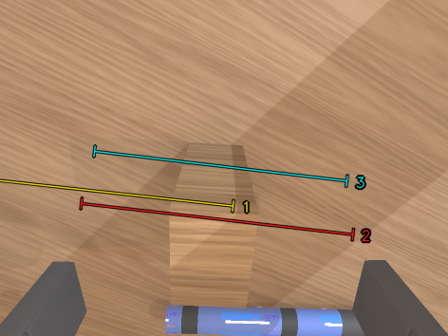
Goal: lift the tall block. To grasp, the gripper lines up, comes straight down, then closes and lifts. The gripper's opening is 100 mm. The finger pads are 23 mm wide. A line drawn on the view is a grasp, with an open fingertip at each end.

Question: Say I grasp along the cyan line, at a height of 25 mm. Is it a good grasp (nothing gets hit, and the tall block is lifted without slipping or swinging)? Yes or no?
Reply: Yes
